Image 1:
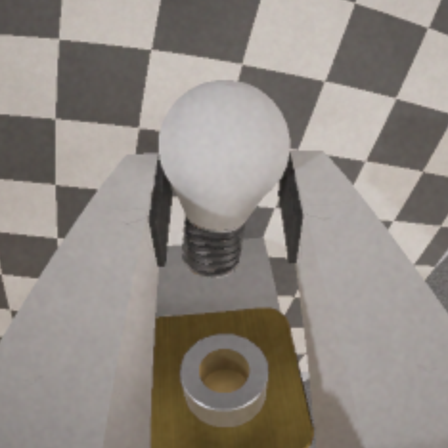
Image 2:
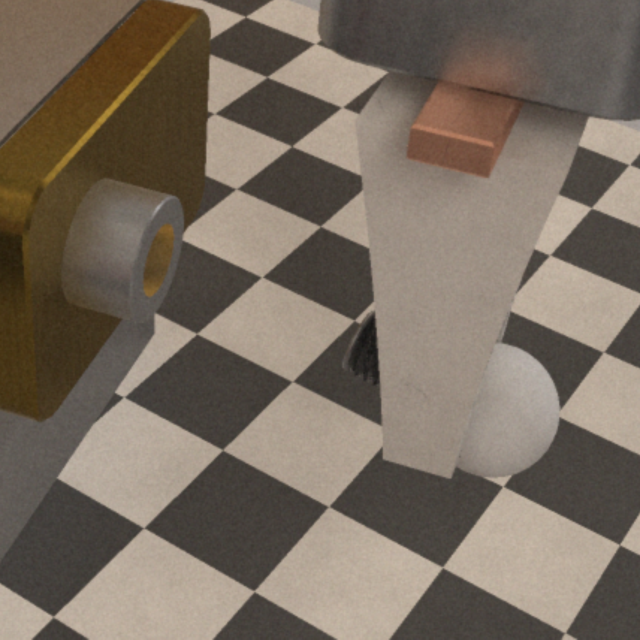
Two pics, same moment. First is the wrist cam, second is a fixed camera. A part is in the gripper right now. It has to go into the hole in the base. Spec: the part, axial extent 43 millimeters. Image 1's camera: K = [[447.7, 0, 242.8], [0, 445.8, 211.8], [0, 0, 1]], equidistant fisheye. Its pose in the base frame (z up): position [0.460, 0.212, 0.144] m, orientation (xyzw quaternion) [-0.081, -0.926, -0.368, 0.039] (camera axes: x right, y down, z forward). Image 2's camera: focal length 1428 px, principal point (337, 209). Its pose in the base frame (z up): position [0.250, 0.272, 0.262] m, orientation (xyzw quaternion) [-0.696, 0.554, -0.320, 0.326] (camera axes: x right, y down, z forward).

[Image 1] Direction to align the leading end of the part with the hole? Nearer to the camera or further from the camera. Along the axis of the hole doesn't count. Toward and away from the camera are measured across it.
nearer
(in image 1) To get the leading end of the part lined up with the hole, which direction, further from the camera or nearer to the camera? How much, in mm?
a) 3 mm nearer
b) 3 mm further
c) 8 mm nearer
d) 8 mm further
c
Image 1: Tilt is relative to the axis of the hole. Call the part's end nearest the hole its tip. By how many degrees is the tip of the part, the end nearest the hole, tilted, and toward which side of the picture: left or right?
8° to the left
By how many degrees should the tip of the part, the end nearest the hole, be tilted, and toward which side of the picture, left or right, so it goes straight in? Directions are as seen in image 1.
8° to the right
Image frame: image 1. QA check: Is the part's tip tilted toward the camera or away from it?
The tip is tilted 9° toward the camera.
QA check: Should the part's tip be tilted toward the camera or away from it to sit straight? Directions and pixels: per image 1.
The tip should be tilted 9° away from the camera.
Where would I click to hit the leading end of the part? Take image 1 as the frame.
(210, 260)
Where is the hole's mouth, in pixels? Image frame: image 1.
(224, 370)
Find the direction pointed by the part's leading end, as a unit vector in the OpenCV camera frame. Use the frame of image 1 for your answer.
[-0.13, 0.83, 0.54]
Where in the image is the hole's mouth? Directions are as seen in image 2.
(158, 260)
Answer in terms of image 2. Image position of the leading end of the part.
(357, 339)
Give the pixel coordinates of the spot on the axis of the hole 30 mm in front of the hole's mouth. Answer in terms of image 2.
(297, 298)
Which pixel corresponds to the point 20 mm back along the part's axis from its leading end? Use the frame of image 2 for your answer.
(446, 385)
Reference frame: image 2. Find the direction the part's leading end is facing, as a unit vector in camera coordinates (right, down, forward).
[-0.87, -0.44, 0.23]
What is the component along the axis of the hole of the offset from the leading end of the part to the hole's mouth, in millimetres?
43
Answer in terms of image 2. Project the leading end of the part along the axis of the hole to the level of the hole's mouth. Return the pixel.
(161, 285)
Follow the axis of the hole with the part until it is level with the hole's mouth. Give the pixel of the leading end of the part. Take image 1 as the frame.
(217, 349)
